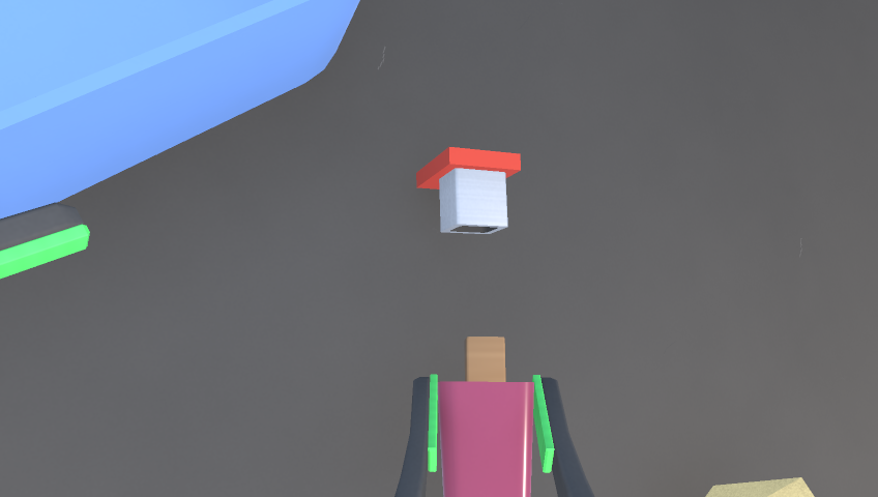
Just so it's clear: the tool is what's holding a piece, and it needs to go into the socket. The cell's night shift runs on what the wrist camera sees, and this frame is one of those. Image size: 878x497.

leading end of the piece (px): [484, 337]
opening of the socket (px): [473, 229]
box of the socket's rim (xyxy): [448, 225, 499, 232]
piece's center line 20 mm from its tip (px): [485, 420]
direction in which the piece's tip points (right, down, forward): [0.00, -0.97, 0.23]
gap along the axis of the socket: 28 mm
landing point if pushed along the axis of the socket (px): [479, 228]
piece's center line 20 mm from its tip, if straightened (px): [487, 419]
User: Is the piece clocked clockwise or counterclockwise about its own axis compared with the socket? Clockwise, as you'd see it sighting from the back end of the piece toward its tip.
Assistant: counterclockwise
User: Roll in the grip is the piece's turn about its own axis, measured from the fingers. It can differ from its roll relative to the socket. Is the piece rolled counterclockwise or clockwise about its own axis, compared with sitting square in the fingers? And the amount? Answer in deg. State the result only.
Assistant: clockwise, 3°
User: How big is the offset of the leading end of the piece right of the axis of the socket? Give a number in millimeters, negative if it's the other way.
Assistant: +2
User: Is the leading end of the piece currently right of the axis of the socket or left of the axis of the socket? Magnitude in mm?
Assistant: right, 2 mm
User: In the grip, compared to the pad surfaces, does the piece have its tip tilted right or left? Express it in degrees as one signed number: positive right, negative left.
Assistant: 0
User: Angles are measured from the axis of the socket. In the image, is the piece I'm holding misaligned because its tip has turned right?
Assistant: Yes
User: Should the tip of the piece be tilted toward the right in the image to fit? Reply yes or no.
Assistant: no
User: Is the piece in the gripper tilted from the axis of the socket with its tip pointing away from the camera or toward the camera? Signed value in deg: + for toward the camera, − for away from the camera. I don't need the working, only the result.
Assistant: -5
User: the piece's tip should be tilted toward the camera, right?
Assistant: yes
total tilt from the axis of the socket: 6°
